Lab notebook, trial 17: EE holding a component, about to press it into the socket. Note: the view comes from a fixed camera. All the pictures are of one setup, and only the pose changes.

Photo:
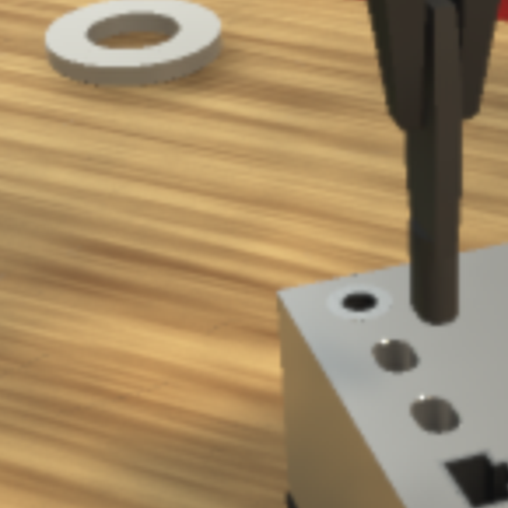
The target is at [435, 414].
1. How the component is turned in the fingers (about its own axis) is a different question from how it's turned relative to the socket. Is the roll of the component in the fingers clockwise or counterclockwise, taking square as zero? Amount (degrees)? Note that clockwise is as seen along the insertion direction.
0°
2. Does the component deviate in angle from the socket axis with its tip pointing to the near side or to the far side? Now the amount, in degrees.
0°
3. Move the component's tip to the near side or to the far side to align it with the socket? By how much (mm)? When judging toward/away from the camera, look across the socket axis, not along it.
0 mm
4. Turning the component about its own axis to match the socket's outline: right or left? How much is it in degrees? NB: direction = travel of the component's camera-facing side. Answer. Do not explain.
0°
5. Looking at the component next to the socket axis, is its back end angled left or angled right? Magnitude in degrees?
0°
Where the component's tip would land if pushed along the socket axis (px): [435, 414]

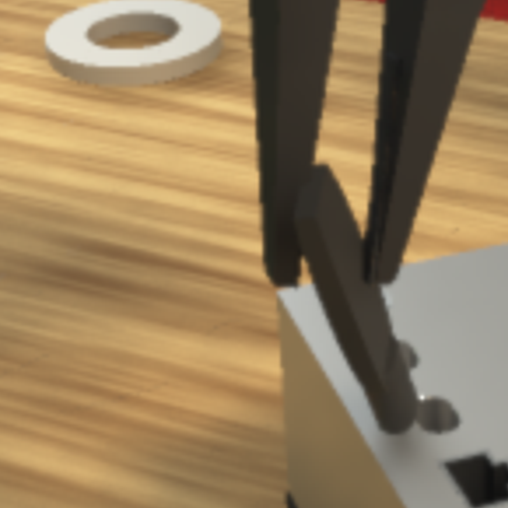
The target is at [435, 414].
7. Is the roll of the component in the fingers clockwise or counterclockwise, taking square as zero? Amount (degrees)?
Clockwise, 25°
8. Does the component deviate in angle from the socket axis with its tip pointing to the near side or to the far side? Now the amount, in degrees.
Far side, 18°
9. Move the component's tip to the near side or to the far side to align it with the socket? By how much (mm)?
Far side, 1 mm
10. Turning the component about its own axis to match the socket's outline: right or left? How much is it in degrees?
Right, 31°
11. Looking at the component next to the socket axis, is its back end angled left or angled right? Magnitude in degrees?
Left, 12°
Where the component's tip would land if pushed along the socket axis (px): [398, 420]

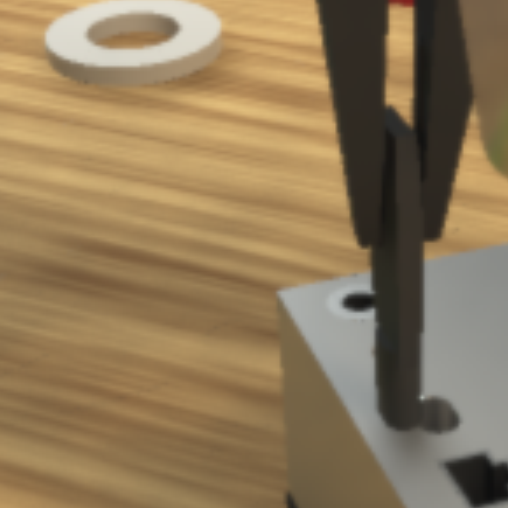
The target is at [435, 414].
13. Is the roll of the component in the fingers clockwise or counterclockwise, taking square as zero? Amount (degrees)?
Counterclockwise, 9°
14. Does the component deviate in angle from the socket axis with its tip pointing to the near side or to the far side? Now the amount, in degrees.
0°
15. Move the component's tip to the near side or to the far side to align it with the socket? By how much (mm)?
0 mm
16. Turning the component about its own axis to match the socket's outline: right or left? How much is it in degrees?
0°
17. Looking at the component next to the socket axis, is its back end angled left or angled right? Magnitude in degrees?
0°
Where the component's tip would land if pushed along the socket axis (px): [399, 416]

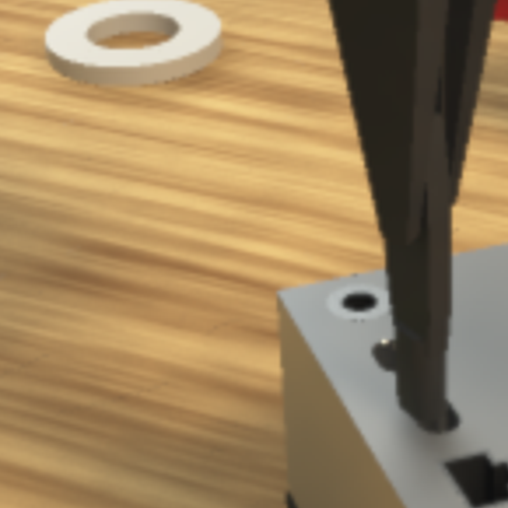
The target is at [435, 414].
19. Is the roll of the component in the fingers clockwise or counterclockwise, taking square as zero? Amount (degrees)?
Clockwise, 26°
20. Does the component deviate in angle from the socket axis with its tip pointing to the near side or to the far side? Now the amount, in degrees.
Near side, 2°
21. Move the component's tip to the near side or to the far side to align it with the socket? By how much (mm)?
0 mm
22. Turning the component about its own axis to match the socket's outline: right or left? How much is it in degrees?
Left, 12°
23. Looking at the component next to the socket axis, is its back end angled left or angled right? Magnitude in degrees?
Left, 1°
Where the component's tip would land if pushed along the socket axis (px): [422, 416]

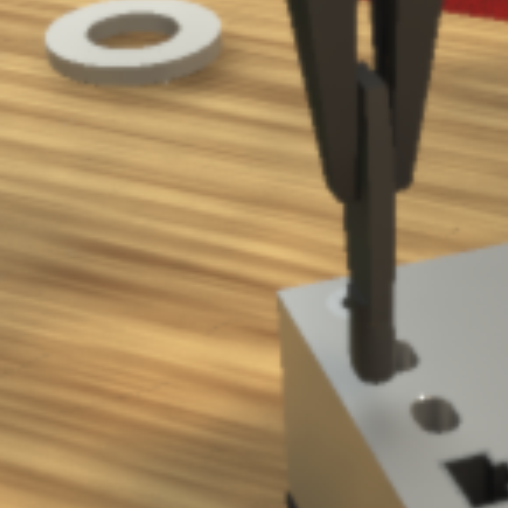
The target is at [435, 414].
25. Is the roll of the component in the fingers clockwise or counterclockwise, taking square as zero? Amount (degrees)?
0°
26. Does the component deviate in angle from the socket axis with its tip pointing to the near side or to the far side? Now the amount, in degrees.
0°
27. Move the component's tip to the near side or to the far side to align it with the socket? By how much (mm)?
Near side, 6 mm
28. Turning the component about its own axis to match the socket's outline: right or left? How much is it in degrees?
0°
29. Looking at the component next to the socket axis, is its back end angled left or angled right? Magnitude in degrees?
0°
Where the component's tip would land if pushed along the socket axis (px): [373, 393]

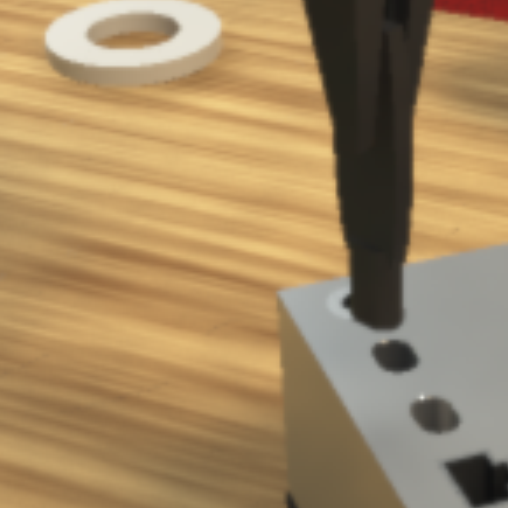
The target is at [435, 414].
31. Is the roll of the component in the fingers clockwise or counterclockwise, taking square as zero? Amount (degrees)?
Clockwise, 1°
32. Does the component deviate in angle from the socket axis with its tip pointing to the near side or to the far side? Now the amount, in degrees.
0°
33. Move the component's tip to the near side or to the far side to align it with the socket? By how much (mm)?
Near side, 11 mm
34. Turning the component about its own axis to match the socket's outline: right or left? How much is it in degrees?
Left, 27°
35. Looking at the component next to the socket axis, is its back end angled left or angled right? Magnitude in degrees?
0°
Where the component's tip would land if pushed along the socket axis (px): [378, 378]
